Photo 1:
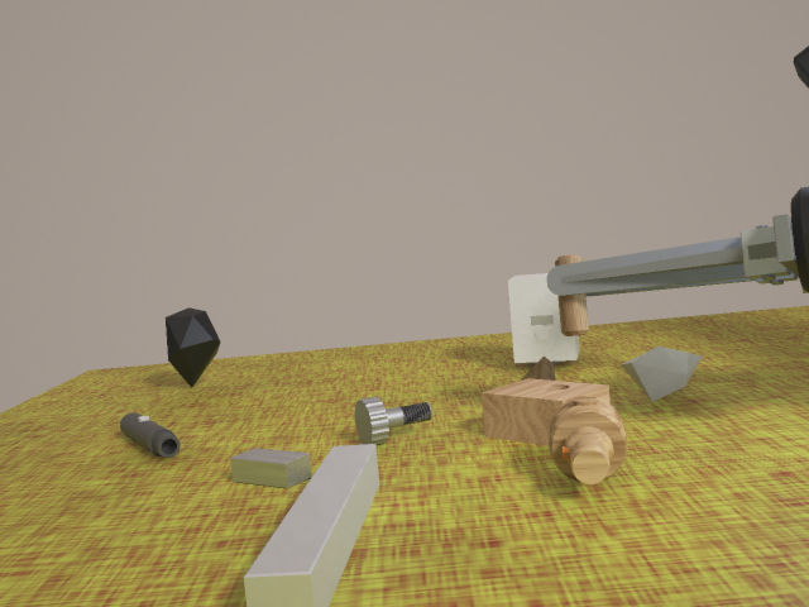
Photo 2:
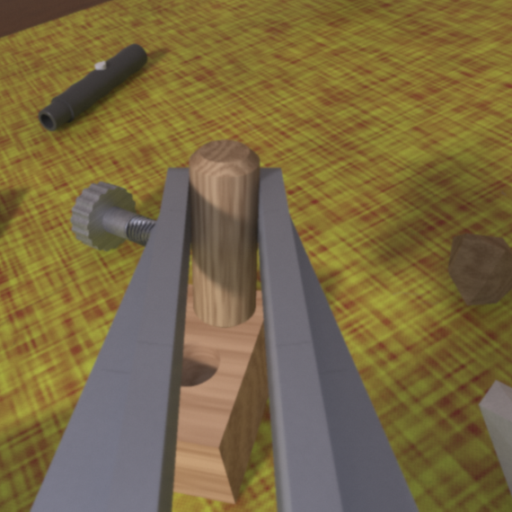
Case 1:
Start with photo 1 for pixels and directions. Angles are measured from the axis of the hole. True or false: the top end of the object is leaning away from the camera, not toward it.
True
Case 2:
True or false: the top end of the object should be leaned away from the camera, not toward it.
False
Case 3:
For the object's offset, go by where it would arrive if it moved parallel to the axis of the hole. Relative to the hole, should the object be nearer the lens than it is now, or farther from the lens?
Nearer
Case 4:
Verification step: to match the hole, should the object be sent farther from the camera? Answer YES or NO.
NO
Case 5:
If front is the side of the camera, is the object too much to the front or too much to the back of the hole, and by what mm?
Too much to the back, 9 mm.
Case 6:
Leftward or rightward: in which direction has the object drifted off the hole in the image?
Rightward
